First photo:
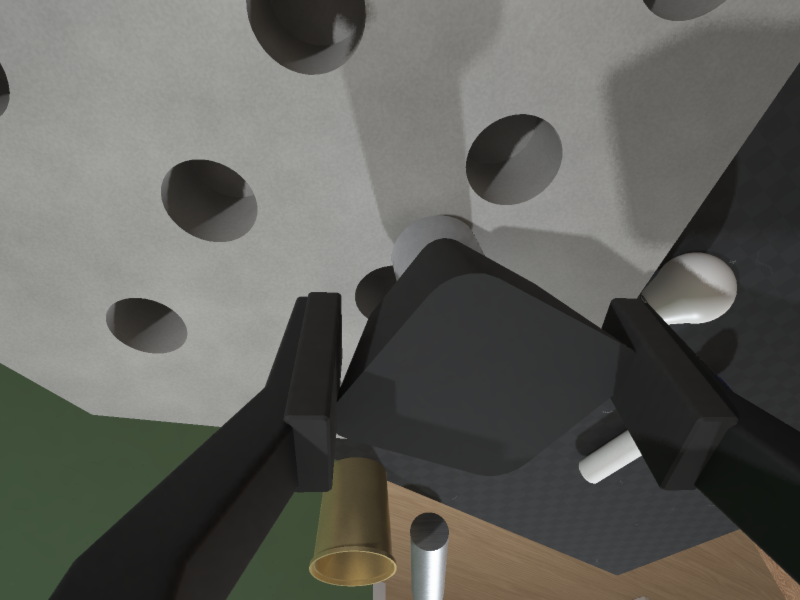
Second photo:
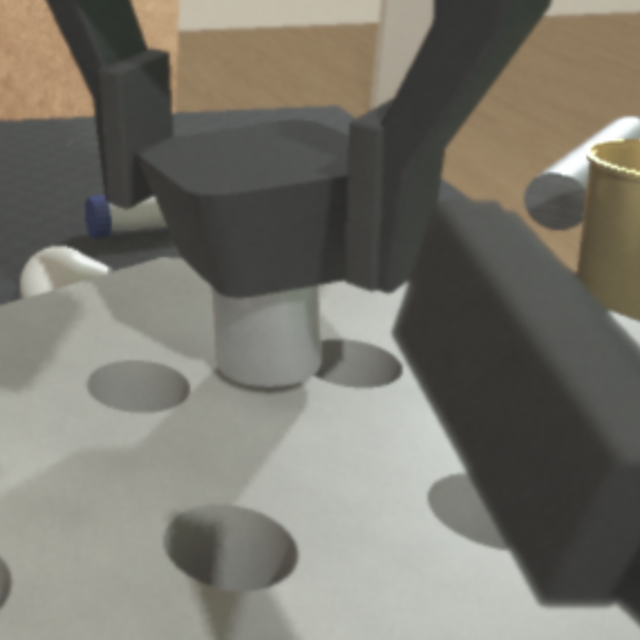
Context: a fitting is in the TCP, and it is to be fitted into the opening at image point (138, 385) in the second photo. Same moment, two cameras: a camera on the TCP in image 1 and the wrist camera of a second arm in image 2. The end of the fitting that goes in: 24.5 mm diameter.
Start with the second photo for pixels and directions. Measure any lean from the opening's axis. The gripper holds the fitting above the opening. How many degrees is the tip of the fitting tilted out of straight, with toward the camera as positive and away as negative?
+3°
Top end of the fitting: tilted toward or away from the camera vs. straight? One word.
away
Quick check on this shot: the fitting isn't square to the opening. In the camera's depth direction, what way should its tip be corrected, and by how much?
Away from the camera, 3°
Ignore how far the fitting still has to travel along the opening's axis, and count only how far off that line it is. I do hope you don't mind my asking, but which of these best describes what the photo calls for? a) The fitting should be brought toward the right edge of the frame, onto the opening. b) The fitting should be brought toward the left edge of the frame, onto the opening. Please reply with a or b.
b
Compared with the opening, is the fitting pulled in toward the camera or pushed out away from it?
Pushed out
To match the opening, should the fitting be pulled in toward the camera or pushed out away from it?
Pulled in
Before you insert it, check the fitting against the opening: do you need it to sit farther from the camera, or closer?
Closer
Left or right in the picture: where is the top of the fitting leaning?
Left
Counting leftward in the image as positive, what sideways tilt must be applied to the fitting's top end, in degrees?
-6°
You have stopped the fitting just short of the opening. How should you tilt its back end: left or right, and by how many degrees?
Right, 6°
